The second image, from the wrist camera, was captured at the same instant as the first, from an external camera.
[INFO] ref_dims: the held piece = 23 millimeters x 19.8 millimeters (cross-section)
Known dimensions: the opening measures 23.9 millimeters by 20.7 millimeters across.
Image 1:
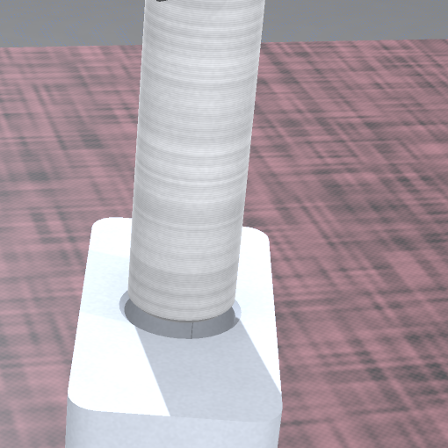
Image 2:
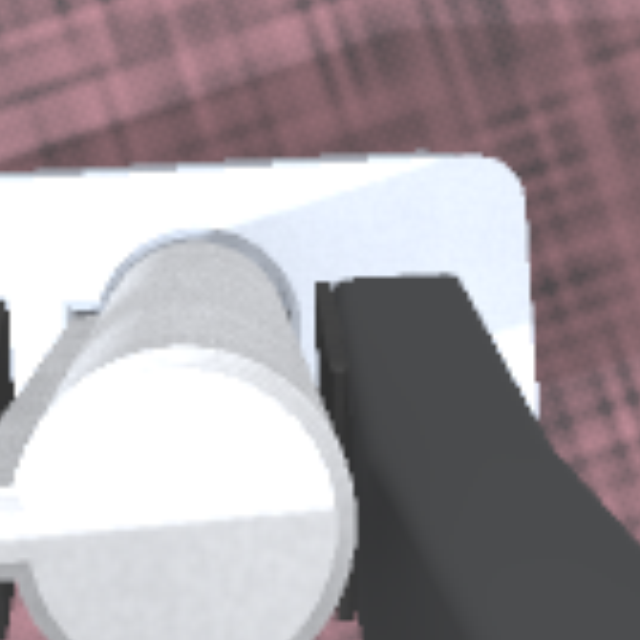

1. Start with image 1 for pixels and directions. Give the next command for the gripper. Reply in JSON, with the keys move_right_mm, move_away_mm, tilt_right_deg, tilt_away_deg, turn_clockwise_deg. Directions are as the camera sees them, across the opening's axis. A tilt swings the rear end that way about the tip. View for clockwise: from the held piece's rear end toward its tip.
{"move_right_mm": 0.0, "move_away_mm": -0.3, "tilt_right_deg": 0, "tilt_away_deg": 0, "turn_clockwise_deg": 0}
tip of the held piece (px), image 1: [181, 299]
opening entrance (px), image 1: [180, 307]
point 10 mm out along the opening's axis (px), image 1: [184, 259]
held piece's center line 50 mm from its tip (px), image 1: [201, 39]
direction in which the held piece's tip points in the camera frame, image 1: [-0.06, 0.87, 0.49]
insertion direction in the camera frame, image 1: [-0.07, 0.87, 0.49]
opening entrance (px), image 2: [198, 332]
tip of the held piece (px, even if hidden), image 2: [195, 333]
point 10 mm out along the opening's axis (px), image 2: [197, 341]
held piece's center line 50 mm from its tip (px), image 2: [191, 395]
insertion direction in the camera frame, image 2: [-0.04, 0.10, 0.99]
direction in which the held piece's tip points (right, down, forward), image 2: [-0.04, 0.09, 0.99]
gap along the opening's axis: 2 mm
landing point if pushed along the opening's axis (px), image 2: [195, 332]
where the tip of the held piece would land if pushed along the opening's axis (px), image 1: [180, 306]
